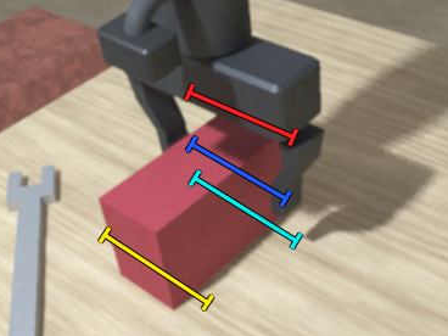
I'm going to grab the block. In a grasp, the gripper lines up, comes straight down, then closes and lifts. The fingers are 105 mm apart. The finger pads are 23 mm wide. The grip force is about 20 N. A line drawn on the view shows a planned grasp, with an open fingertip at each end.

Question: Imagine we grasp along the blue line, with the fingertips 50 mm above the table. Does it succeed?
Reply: Yes
